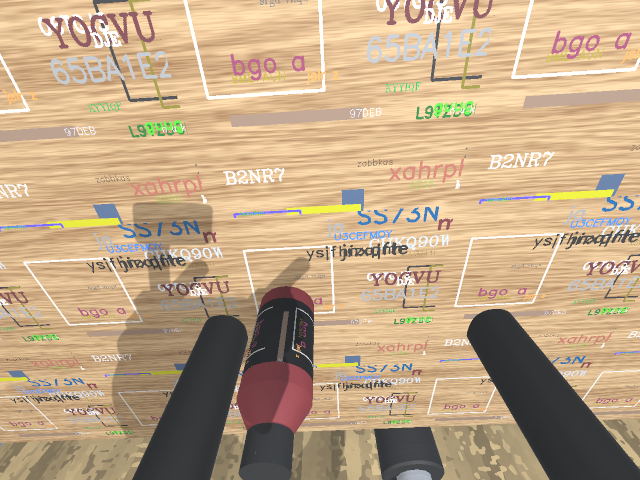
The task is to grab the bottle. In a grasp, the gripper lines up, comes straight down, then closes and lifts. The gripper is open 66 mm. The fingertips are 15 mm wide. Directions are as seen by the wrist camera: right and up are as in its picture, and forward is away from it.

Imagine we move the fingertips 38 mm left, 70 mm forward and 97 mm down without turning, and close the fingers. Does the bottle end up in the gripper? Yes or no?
Yes

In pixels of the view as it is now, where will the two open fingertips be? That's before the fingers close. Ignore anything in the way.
[212, 463] and [331, 460]

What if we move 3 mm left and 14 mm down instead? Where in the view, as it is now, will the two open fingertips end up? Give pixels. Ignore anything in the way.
[239, 377] and [458, 373]

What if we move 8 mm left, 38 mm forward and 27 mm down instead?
[251, 362] and [401, 359]

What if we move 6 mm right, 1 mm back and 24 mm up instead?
[267, 252] and [489, 247]

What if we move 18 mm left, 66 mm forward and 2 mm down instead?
[246, 294] and [368, 292]

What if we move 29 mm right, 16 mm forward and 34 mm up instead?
[340, 222] and [524, 217]

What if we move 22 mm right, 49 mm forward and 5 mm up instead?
[320, 286] and [458, 283]

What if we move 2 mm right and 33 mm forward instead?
[272, 304] and [429, 301]
